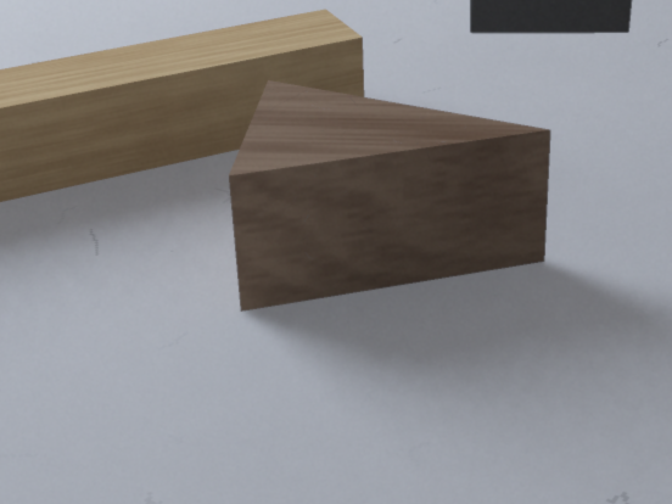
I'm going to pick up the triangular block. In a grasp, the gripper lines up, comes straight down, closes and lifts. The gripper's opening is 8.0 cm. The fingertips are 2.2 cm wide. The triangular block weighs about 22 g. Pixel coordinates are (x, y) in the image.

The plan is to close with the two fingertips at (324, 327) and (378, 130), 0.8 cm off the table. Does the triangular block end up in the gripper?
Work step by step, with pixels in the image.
Way in: clear.
The fingers overlap it by 2.0 cm from their tips.
Width at the pads: 3.6 cm
Once gripped, the pads press on it about 20° from head-on.
Weight: about 22 g
Center of mass: (351, 193), 0.0 cm horizontally from the middle of where it's gripped
The pads can hold that.
Answer: Yes
